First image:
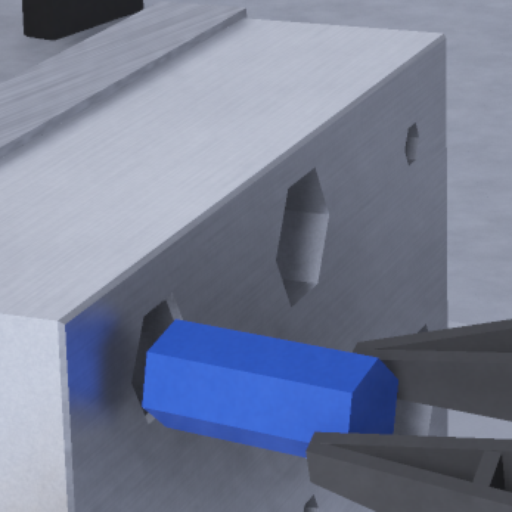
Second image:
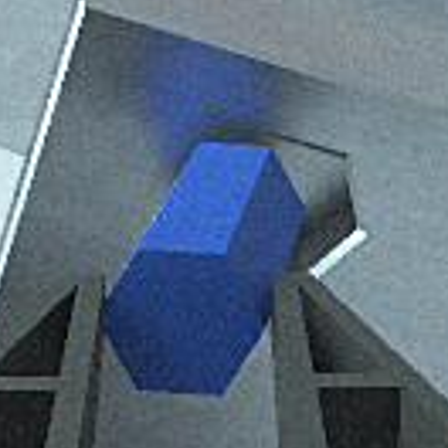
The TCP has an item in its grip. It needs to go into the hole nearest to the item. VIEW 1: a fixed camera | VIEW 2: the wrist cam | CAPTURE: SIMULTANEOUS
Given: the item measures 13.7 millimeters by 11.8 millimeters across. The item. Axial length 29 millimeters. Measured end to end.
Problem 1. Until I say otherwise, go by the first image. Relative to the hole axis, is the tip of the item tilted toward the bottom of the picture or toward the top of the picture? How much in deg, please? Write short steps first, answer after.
Tip at (171, 373)
20 mm back along its center line: (310, 401)
If it were straight, that would be at (320, 393)
The difference has a component of 9.7 px toward the bottom of the picture
At about 8.35 px/mm, that's 9.7 / 8.35 = 1.2 mm
Its tail end leans asin(1.2 / 20) = 3° that way, so its tip points toward the top of the picture
So: 3 degrees up
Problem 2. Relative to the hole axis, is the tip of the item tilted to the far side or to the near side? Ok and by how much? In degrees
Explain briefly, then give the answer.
Tip at (171, 373)
20 mm back along its center line: (310, 401)
If it were straight, that would be at (320, 393)
The difference has a component of 7.5 px to the near side
At about 2.84 px/mm, that's 7.5 / 2.84 = 2.6 mm
Its tail end leans asin(2.6 / 20) = 7° that way, so its tip points to the far side
So: 7 degrees to the far side
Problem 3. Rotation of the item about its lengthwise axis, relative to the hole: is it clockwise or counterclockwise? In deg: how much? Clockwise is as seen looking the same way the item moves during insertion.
17 degrees counterclockwise
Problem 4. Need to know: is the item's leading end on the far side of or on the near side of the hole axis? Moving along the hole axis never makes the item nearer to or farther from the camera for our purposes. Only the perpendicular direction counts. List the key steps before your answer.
The first image: tip at (171, 373), hole at (160, 358)
The second image: tip at (234, 204), hole at (285, 210)
Let g be the gap along the axis, d the offset away from the first image's camera, and s the offset downward in the first image
s ≈ 1.7 mm
In the first image it looks 1.5 mm out along the axis: 0.91 g + 0.41 d = 1.5
In the second image it looks -4.9 mm across the axis (right is positive): 0.71 d - 0.7 s = -4.9
Solving: g = 4.0 mm, d = -5.2 mm
So: Near side
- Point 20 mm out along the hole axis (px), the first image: (306, 377)
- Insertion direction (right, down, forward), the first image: [-0.94, -0.08, 0.33]
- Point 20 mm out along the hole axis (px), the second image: (289, 297)
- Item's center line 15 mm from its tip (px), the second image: (208, 260)
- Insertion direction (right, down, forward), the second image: [-0.02, -0.19, 0.98]
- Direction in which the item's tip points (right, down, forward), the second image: [0.11, -0.15, 0.98]
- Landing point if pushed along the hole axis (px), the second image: (235, 188)
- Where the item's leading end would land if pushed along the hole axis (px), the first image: (141, 369)
